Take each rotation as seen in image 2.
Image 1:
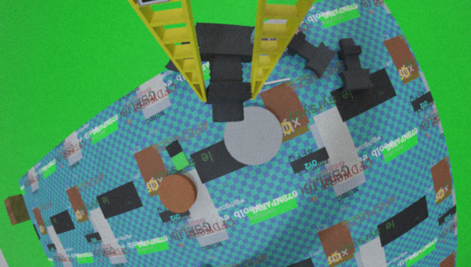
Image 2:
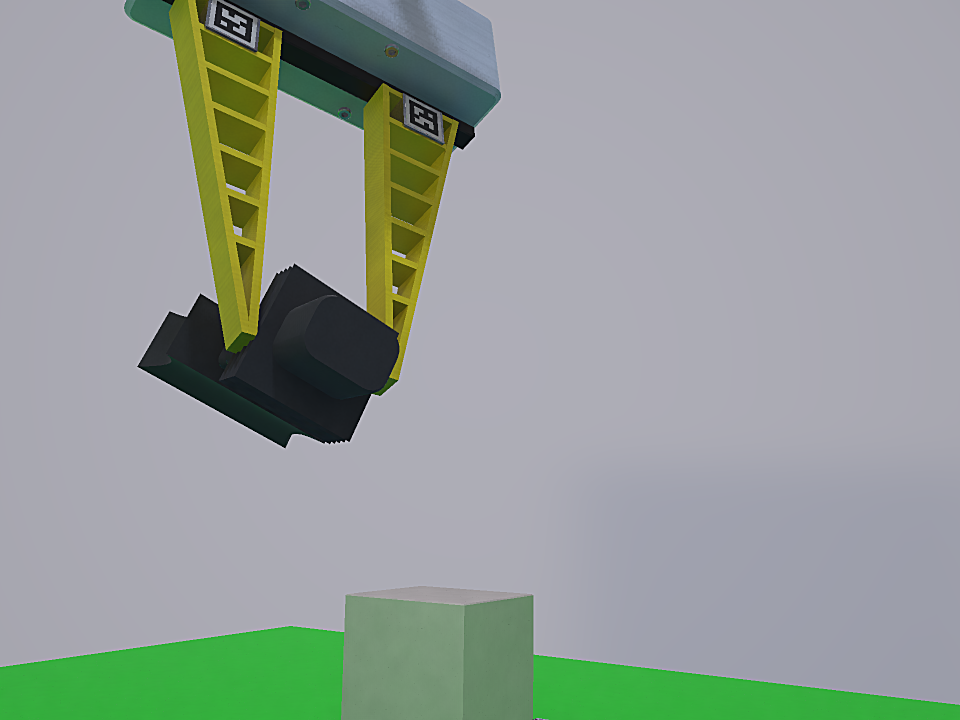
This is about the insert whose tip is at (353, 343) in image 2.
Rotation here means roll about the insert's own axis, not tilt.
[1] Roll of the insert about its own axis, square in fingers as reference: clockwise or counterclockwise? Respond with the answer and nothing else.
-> Clockwise
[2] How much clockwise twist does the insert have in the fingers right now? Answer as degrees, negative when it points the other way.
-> 14
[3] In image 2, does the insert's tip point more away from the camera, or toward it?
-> Toward
